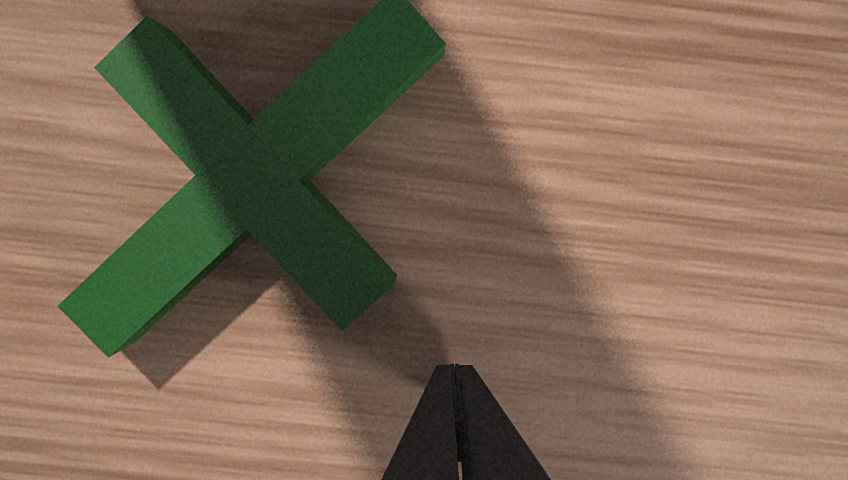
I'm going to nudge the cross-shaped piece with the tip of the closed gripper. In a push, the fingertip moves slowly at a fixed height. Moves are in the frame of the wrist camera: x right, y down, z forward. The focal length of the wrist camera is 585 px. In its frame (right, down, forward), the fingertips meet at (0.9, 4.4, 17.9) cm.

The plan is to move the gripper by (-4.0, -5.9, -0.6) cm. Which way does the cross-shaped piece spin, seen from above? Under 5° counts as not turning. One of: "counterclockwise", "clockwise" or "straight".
counterclockwise

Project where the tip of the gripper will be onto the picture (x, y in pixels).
(319, 189)

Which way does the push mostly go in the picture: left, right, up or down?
up

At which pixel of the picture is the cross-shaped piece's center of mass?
(255, 177)
